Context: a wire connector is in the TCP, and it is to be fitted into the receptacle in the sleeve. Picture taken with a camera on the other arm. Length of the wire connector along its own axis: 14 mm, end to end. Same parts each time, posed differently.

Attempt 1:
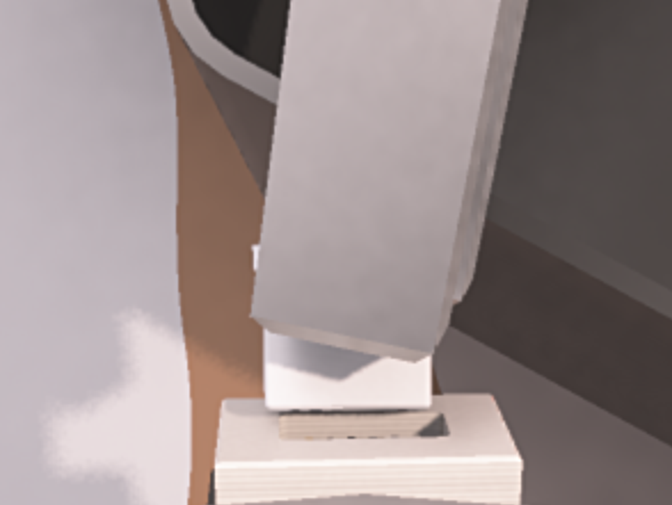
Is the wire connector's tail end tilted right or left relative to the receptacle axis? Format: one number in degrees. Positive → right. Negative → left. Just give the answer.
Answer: -0.3
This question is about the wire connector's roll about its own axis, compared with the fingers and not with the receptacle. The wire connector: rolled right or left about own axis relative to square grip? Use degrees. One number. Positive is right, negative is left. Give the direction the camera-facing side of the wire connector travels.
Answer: 11.3
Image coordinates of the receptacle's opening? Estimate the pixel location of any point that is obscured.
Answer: (363,425)
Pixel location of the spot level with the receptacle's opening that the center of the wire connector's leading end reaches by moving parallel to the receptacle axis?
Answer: (348,422)

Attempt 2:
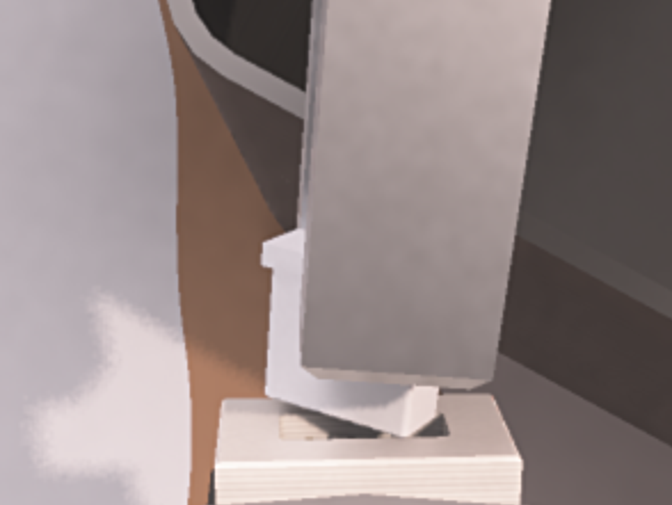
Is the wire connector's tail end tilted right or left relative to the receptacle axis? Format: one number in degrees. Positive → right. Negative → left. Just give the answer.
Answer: 5.5
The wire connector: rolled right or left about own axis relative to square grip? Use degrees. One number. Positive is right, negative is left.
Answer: -31.6
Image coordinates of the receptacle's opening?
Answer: (363,425)
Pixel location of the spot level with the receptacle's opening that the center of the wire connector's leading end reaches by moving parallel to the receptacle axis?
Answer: (349,418)

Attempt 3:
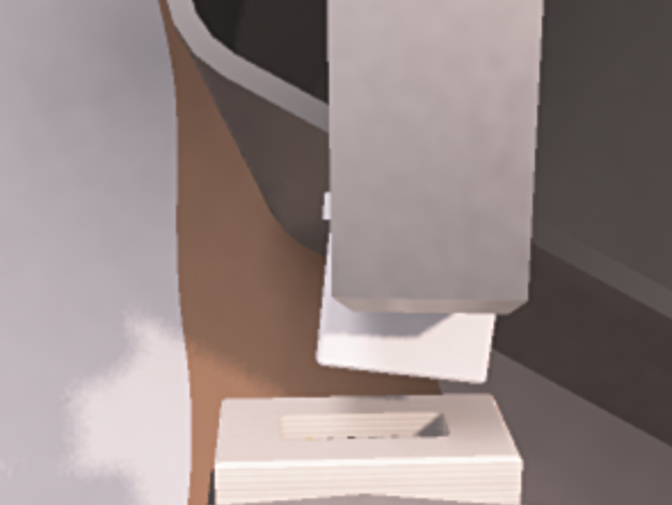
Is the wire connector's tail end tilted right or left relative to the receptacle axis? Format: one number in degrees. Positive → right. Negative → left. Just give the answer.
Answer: 6.8
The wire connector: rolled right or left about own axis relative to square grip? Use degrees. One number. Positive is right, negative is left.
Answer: 5.8
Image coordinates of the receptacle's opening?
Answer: (363,425)
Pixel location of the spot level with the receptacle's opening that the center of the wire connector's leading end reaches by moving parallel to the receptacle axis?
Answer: (399,425)

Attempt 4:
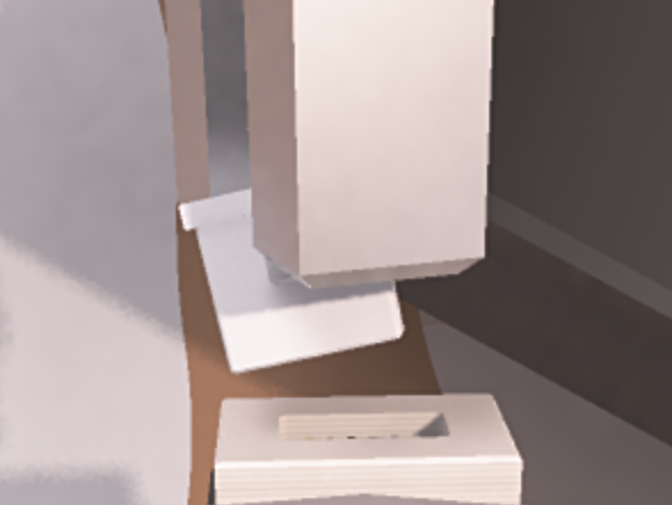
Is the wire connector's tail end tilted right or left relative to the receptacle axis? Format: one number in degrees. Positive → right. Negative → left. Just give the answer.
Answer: -12.1
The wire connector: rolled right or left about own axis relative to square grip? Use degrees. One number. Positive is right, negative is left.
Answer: -23.3
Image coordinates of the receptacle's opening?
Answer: (363,425)
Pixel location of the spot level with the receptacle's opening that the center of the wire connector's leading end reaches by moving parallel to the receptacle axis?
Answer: (320,440)
